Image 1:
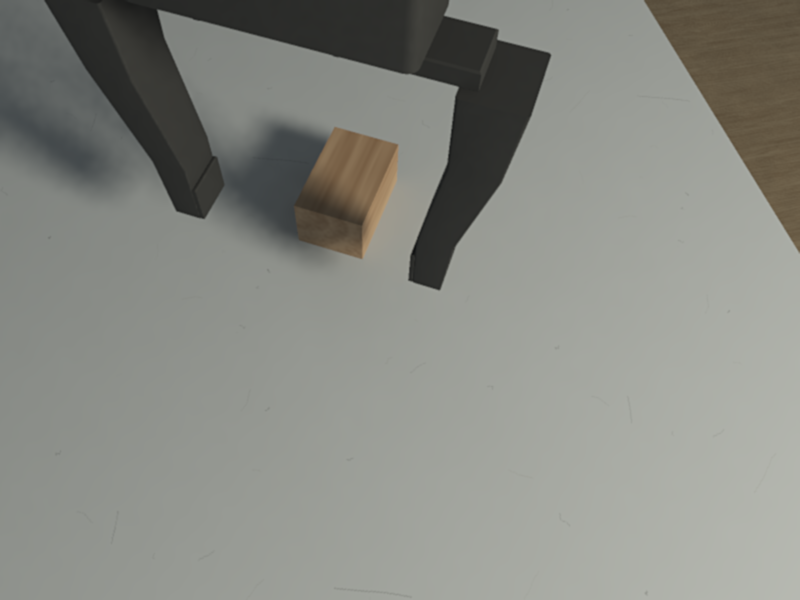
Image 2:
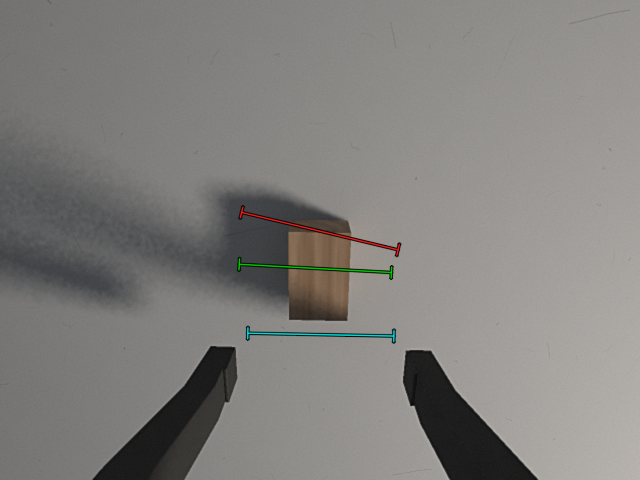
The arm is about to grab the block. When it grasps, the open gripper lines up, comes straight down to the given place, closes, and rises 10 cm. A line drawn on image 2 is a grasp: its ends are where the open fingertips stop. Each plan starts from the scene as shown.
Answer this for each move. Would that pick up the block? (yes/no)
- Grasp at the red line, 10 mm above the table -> yes
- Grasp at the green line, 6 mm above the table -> yes
